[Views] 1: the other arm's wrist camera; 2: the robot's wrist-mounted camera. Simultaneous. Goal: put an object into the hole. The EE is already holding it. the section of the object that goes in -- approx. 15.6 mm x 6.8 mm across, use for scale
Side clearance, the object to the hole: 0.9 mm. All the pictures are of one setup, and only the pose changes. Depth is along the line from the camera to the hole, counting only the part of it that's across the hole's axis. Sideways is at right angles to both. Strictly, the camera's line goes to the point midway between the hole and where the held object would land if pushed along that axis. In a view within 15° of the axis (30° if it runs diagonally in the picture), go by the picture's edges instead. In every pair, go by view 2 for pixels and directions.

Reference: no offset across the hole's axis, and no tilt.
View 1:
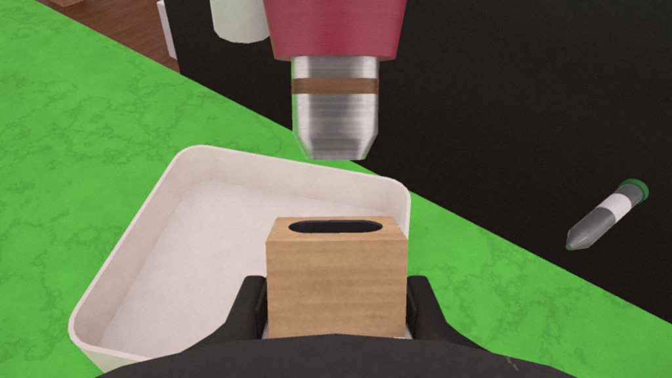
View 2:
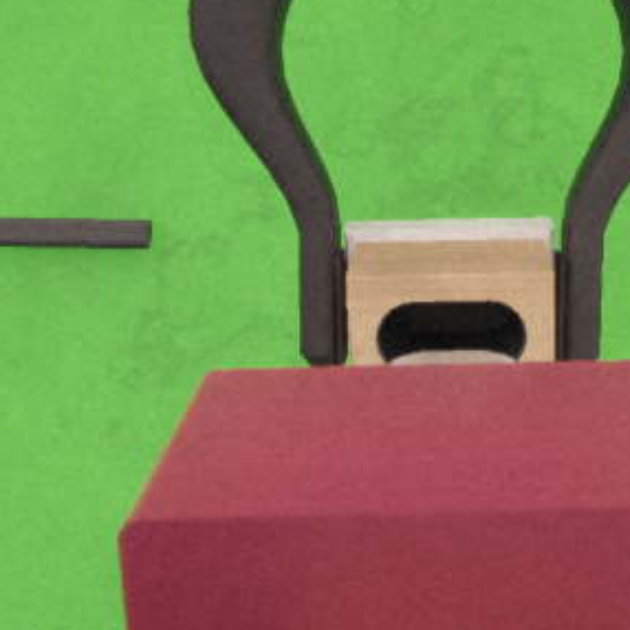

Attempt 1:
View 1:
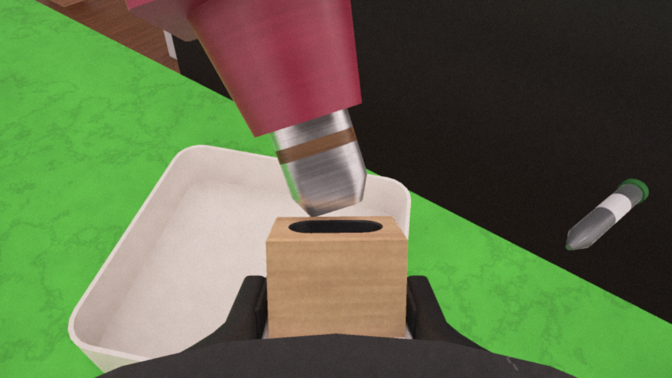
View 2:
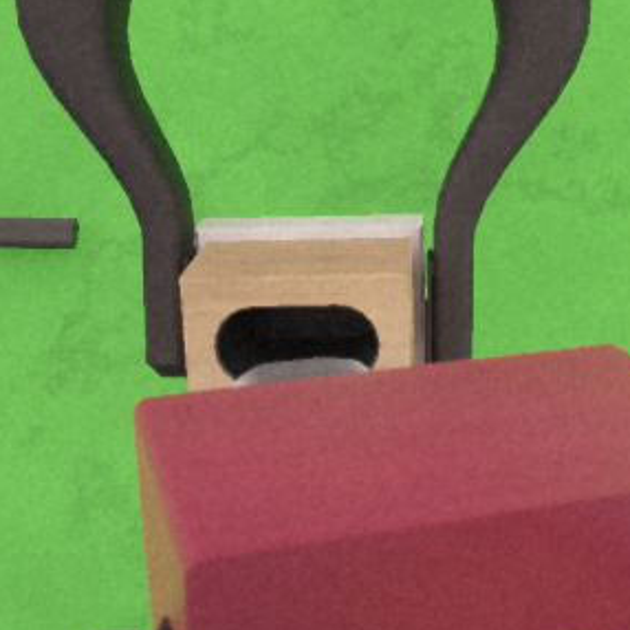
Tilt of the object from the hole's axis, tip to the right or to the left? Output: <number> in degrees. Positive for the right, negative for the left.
-16.3
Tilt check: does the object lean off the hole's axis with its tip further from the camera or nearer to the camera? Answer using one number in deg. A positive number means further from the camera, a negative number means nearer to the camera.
6.2
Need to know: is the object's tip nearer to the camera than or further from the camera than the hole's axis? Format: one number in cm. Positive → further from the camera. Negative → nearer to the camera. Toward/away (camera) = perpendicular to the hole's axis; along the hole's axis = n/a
0.30
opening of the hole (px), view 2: (297, 346)
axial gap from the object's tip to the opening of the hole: 0.29 cm

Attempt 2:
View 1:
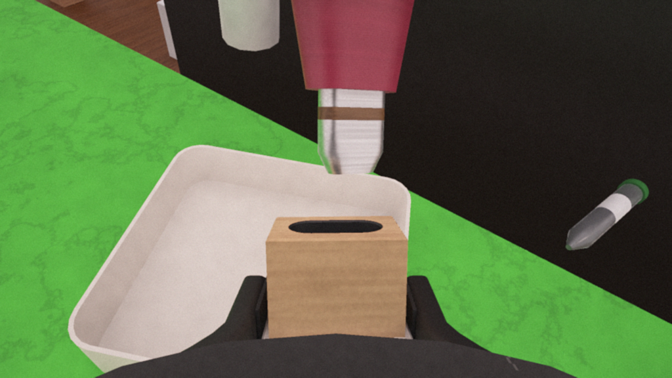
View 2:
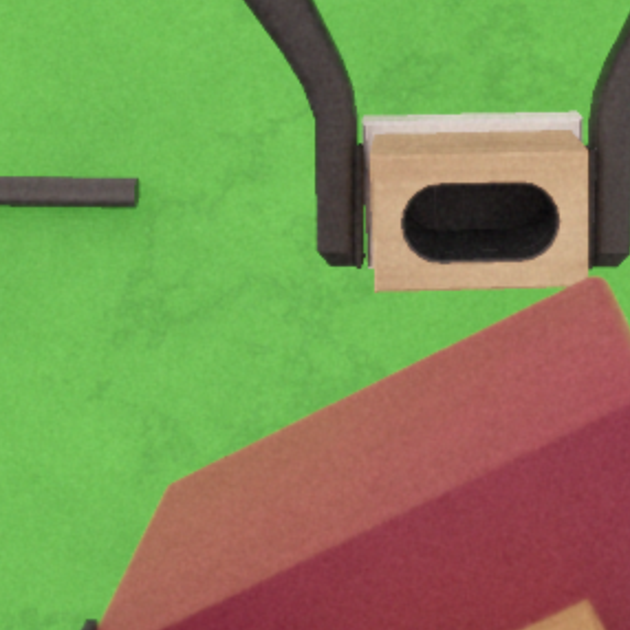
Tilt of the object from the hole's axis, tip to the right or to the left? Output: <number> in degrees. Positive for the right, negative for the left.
1.1
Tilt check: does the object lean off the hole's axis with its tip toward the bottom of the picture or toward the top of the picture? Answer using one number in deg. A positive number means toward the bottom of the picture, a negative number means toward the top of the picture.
-0.5
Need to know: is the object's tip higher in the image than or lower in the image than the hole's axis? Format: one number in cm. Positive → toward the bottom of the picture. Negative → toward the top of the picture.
1.51
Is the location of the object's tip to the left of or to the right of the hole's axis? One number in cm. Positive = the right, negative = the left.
-0.36
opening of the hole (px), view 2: (480, 223)
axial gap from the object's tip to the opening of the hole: 0.82 cm

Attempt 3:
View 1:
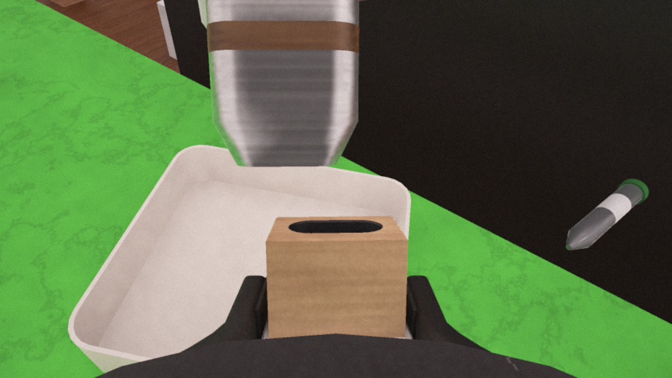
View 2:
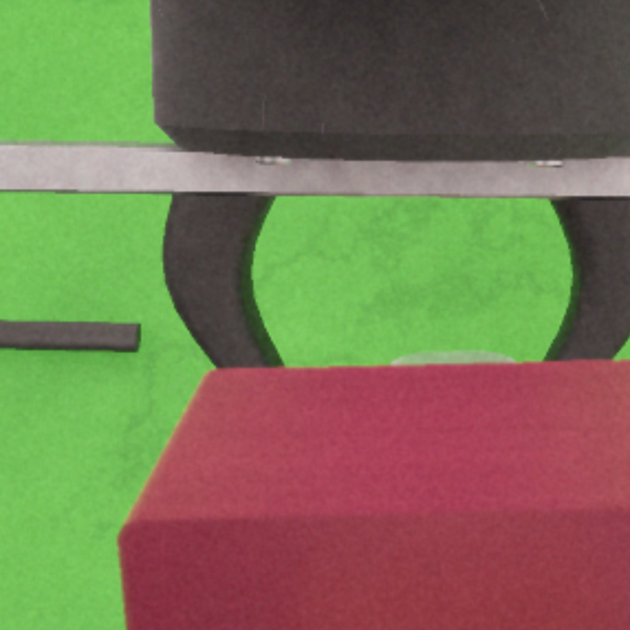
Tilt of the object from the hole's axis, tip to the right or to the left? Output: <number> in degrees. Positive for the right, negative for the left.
0.0
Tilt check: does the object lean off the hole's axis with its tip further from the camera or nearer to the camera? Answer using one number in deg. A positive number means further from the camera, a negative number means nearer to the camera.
0.0
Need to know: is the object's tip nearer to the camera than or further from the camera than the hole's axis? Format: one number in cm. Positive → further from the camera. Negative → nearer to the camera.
-3.11
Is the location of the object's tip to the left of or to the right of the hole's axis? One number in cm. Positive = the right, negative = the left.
0.47
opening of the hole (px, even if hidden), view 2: (407, 563)
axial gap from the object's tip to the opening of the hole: 1.58 cm

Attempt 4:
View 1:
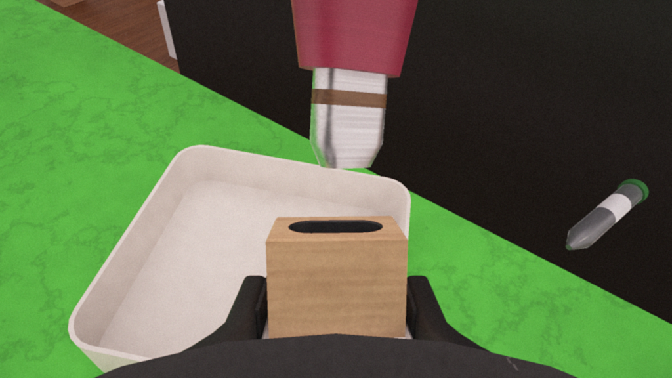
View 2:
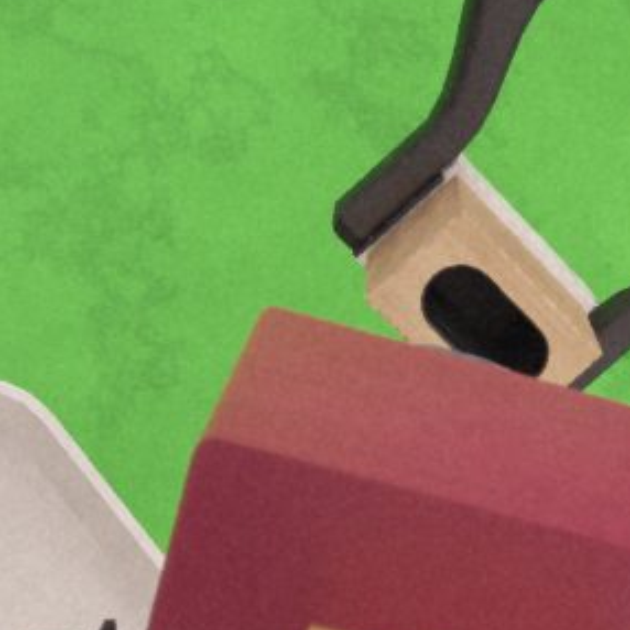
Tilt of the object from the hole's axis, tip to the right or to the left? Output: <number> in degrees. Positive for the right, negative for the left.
1.5
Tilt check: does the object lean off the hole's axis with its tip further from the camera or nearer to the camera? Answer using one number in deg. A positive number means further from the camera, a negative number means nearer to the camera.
3.4
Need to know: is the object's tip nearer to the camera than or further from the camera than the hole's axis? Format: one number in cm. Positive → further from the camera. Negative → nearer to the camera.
0.05
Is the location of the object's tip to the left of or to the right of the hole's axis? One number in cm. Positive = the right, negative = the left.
-0.44
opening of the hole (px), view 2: (485, 328)
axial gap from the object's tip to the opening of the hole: 1.10 cm

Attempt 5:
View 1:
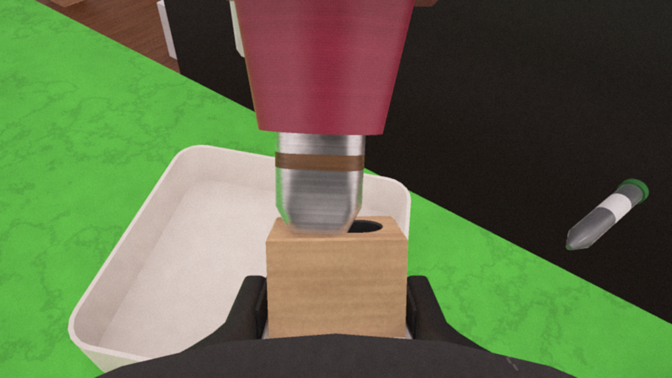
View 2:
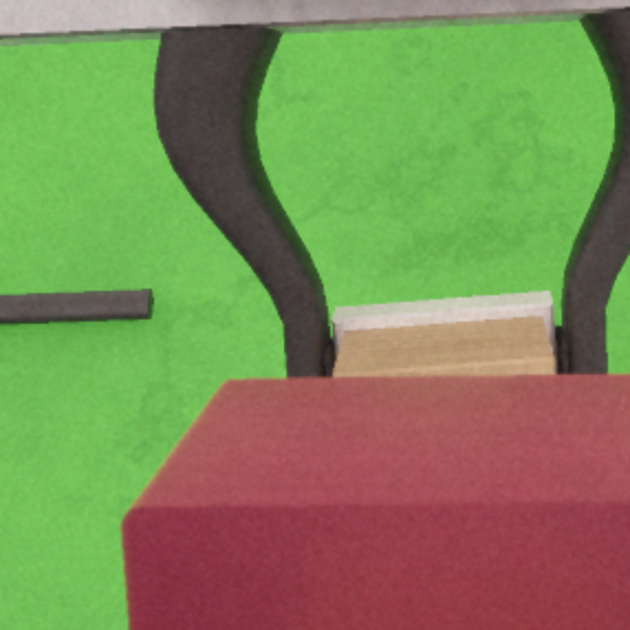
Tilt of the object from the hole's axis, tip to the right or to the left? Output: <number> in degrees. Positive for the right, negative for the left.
2.1
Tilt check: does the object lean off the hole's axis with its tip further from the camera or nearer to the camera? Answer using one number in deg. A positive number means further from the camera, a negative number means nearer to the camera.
1.8
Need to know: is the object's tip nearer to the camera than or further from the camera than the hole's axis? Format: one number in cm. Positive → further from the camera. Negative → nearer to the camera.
-0.39
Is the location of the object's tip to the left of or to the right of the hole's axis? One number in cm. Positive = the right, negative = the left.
0.32
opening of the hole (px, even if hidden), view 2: (448, 432)
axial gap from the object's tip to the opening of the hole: 0.04 cm
